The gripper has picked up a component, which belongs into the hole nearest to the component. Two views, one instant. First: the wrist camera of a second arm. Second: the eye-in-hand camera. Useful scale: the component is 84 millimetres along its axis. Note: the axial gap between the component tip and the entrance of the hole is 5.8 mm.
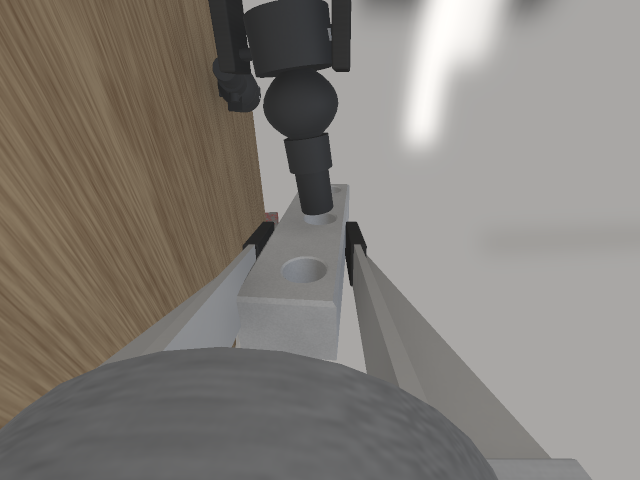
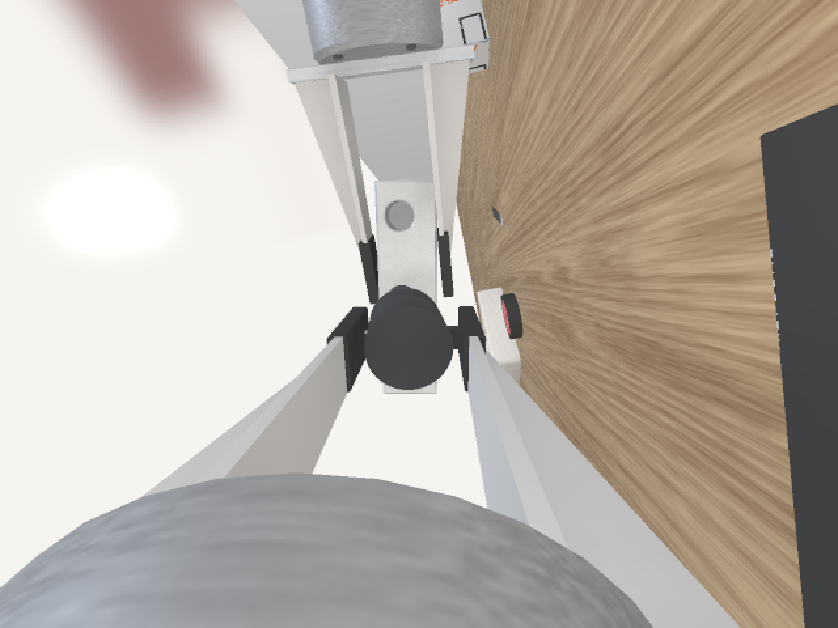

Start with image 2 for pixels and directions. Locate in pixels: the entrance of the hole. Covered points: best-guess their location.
[401, 300]
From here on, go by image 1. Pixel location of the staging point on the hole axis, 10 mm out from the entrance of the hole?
[319, 200]
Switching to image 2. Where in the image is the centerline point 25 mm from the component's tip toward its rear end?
[403, 309]
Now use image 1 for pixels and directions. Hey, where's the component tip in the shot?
[317, 209]
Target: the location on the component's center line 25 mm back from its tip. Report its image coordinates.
[310, 162]
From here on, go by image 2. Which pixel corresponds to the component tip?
[402, 298]
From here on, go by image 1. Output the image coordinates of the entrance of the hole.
[320, 217]
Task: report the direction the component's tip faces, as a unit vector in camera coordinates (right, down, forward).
[0.14, 0.88, 0.45]
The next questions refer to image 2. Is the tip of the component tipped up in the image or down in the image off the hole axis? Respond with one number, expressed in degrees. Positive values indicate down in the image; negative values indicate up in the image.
0
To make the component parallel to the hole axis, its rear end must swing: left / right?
left
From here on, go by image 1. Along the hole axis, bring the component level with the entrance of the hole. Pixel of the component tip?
[318, 219]
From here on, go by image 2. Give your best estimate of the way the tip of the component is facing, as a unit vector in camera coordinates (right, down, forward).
[-0.10, -0.27, 0.96]
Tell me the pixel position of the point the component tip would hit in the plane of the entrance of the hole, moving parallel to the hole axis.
[402, 296]
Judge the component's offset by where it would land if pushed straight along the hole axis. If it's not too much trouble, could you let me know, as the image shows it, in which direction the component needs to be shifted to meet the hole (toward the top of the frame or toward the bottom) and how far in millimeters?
Toward the bottom of the frame, 2.3 mm
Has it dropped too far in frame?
No
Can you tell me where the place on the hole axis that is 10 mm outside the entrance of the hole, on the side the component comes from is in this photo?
[399, 304]
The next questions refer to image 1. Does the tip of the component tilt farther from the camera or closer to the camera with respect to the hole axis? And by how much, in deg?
1° closer
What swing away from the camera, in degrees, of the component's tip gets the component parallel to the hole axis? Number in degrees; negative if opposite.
1
